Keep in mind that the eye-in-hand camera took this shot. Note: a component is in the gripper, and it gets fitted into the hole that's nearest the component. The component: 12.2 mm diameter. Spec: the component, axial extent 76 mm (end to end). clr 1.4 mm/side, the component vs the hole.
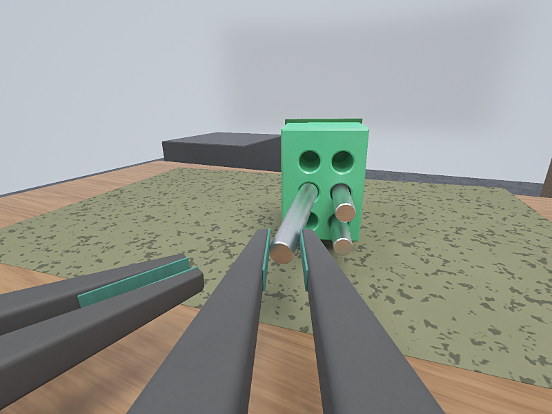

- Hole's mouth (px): (308,192)
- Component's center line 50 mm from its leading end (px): (293,226)
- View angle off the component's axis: 24 degrees
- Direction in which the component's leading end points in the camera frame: [0.27, -0.42, 0.87]
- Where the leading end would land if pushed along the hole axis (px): (309,186)

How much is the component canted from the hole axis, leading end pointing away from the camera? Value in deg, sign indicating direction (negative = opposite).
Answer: -6

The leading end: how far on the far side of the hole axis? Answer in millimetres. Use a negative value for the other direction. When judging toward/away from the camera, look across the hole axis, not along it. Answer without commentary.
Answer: -4.9

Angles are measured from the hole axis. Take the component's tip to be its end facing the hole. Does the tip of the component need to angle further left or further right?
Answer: Further left

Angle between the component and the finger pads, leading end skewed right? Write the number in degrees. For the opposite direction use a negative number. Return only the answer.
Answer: +14
